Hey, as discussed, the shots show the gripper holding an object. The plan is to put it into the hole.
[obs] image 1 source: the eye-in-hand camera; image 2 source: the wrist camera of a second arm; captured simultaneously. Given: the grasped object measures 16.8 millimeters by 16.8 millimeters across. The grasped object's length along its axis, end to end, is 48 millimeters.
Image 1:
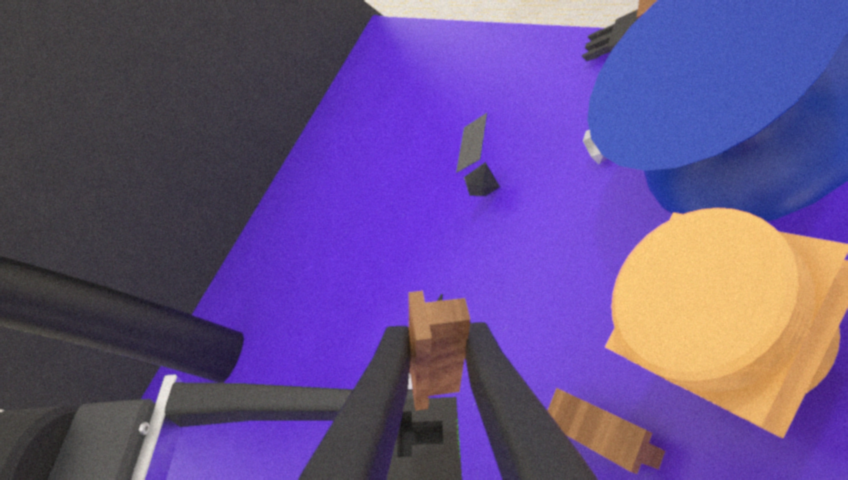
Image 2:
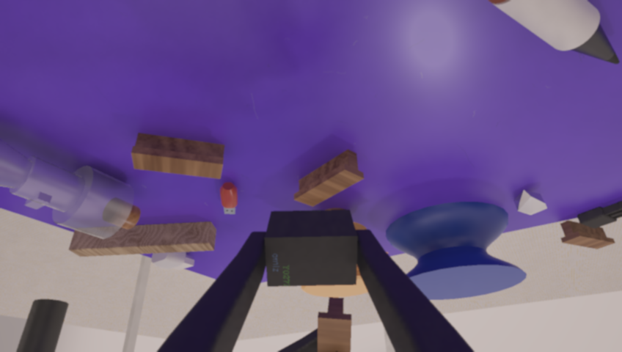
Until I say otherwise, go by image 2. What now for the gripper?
Swing the object's tail end 3.3° nearer to the camera, pivoting on its tip. Turn it 7.4° clockwise, as seen from its tail end. Move the object 6.5 mm to the left and 7.3 mm nearer to the camera. Then push it straight in.
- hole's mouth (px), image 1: (420, 432)
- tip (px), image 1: (435, 385)
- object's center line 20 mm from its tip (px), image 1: (436, 358)
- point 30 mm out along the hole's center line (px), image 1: (415, 400)
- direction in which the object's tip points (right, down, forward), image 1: [-0.02, 0.66, 0.75]
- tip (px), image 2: (335, 307)
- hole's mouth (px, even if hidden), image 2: (322, 268)
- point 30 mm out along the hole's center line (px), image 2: (322, 322)
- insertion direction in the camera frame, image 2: [-0.02, -0.96, -0.28]
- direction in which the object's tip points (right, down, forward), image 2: [-0.01, -0.94, -0.34]
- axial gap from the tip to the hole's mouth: 26.8 mm
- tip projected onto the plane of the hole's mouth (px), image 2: (335, 260)
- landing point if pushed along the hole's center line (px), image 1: (436, 415)
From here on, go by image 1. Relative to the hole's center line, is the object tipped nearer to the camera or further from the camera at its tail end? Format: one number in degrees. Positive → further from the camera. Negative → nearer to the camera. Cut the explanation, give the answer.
-0.5
